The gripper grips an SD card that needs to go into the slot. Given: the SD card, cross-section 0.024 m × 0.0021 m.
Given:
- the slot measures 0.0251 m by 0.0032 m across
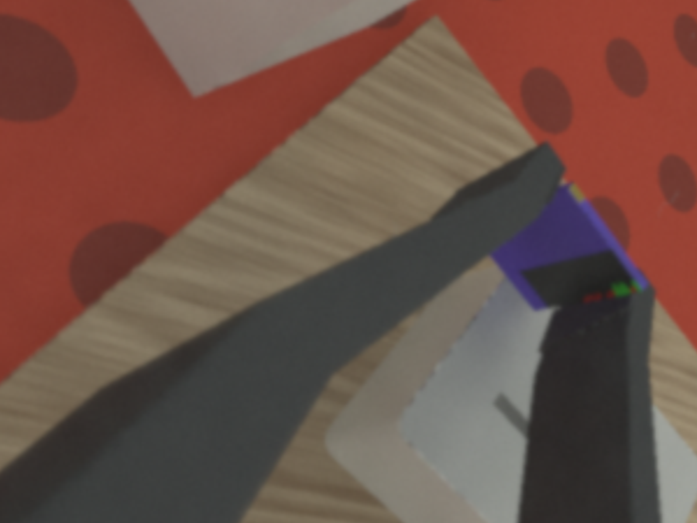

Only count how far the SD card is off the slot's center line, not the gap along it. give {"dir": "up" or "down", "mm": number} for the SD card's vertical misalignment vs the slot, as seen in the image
{"dir": "up", "mm": 35}
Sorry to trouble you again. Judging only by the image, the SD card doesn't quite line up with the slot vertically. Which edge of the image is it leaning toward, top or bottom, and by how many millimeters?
Top, 35 mm
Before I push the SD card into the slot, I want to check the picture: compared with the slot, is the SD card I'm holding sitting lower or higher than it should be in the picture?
higher
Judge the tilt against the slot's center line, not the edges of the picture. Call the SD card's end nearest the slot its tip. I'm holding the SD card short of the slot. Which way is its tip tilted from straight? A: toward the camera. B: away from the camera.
B
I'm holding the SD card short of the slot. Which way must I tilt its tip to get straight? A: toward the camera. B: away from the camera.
A
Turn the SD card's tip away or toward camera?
toward
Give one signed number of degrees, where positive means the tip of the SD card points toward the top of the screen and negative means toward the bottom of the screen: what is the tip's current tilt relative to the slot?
3
